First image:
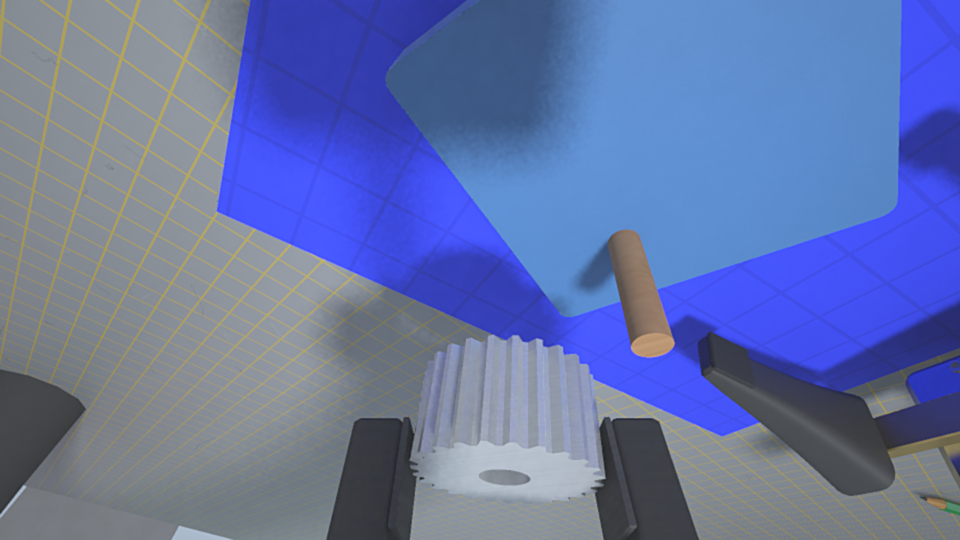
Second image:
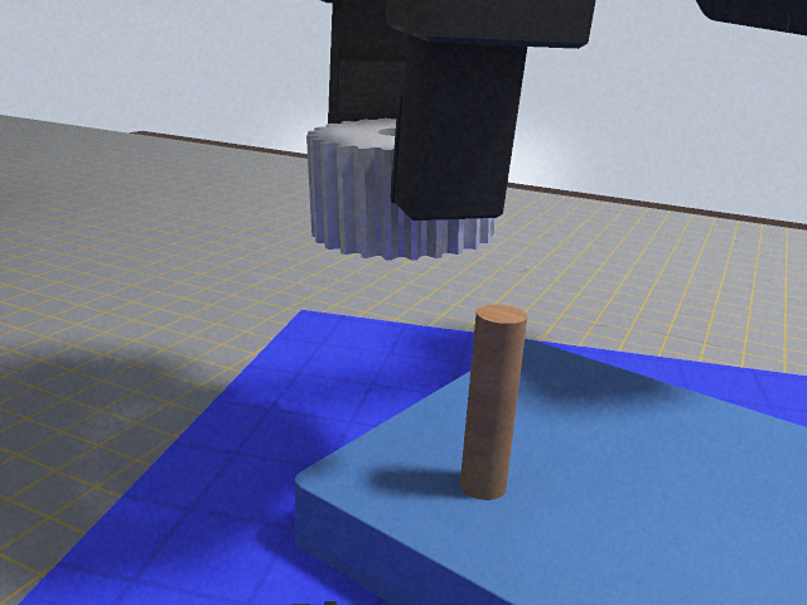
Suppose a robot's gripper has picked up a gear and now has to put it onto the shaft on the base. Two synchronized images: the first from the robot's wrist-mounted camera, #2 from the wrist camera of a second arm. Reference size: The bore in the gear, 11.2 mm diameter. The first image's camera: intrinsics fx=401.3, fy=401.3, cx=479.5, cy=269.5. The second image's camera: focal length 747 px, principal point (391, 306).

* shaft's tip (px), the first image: (652, 345)
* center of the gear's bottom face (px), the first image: (507, 381)
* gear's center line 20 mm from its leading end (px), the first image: (504, 464)
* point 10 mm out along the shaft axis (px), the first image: (662, 381)
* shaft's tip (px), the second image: (501, 313)
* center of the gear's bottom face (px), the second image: (402, 230)
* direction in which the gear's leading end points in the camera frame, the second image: [0.01, 0.92, 0.38]
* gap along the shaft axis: 8 mm
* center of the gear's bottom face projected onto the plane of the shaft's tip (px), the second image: (401, 261)
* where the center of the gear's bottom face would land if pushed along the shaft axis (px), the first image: (508, 356)
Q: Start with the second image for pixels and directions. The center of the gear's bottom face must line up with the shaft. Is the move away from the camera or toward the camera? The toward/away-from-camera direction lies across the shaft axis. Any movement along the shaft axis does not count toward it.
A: toward
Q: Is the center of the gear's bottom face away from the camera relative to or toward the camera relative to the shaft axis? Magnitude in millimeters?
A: away, 29 mm
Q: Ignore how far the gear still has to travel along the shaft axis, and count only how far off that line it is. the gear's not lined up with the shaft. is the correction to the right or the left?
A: to the right
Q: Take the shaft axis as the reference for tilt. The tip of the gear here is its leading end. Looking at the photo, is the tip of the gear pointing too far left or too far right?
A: It's pointing too far right.
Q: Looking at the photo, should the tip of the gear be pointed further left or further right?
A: It should be pointed further left.
